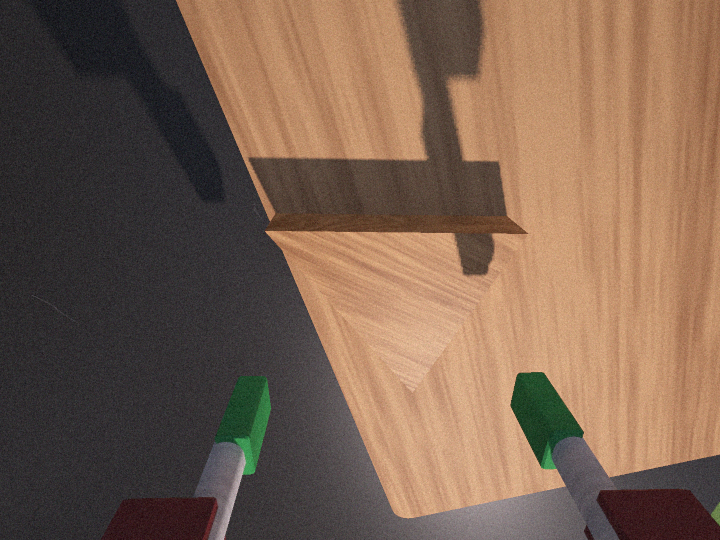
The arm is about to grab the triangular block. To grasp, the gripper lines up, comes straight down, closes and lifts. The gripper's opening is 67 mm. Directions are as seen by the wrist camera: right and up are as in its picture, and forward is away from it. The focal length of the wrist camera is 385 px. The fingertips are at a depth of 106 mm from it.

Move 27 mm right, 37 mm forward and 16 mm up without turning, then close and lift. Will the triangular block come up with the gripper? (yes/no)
no
